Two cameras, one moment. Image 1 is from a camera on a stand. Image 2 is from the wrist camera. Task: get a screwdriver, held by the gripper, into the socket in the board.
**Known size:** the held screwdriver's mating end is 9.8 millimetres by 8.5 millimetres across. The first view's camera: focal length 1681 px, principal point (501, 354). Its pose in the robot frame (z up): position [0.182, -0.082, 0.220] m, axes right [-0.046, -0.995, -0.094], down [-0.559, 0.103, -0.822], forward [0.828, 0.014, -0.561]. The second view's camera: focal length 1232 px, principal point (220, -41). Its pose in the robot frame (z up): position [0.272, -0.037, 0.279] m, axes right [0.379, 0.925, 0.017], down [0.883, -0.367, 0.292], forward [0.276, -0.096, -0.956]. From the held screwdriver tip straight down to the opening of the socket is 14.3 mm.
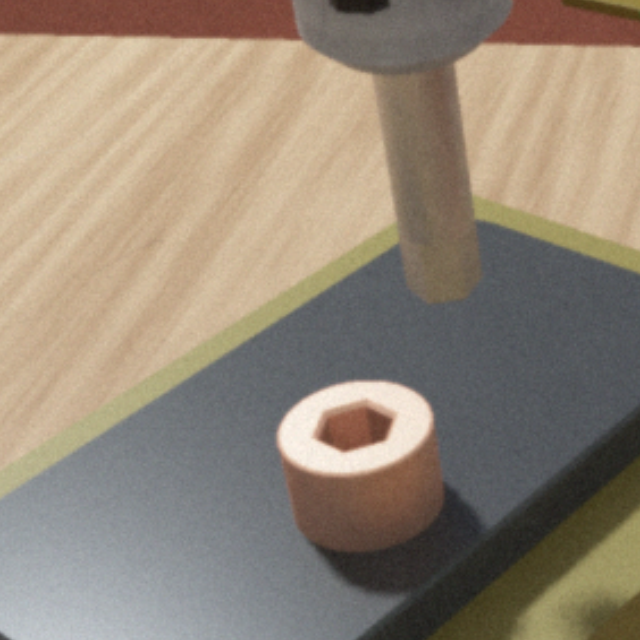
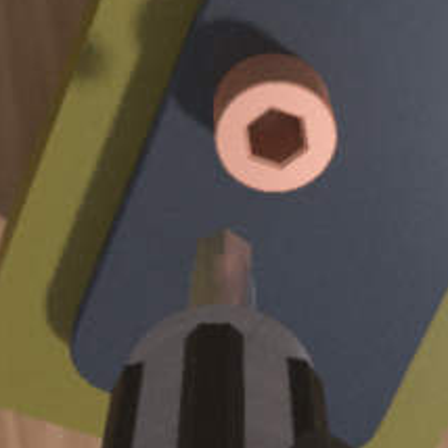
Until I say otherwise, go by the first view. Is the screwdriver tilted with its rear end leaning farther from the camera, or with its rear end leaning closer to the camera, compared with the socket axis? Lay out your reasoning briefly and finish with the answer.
Tip at (445, 285)
30 mm back along its center line: (415, 84)
If it were straight, that would be at (417, 73)
The difference has a component of 9.5 px closer to the camera
At about 3.54 px/mm, that's 9.5 / 3.54 = 2.7 mm
Its rear end leans asin(2.7 / 30) = 5° that way, so its tip points farther from the camera
Final answer: Closer

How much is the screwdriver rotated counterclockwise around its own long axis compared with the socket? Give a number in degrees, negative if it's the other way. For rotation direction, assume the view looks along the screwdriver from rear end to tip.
-14

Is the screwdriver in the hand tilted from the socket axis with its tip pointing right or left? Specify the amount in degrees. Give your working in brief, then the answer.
Tip at (445, 285)
30 mm back along its center line: (415, 84)
If it were straight, that would be at (417, 73)
The difference has a component of 3.8 px left
At about 8.41 px/mm, that's 3.8 / 8.41 = 0.5 mm
Its rear end leans asin(0.5 / 30) = 1° that way, so its tip points right
Final answer: Right, 1°

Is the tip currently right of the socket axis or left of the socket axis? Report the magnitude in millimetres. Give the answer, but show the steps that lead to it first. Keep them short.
Tip at (445, 285), socket at (355, 425)
Gap along the axis ≈ 14.3 mm
Pushed straight in, it lands at (457, 374)
Its miss has a component of 108.7 px right
Scale that way ≈ 7.58 px/mm
Offset = 108.7 / 7.58 = 14.3 mm
Final answer: Right, 14.3 mm

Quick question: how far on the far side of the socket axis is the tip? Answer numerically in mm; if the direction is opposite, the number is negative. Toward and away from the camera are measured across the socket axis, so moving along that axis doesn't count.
+7.9
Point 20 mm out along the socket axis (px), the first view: (332, 296)
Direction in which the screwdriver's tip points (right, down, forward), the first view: [0.10, 0.77, 0.63]
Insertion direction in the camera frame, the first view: [0.09, 0.82, 0.56]
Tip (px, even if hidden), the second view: (222, 255)
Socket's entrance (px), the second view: (275, 138)
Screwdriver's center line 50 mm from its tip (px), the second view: (218, 441)
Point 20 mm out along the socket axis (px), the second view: (283, 195)
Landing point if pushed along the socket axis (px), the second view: (221, 211)
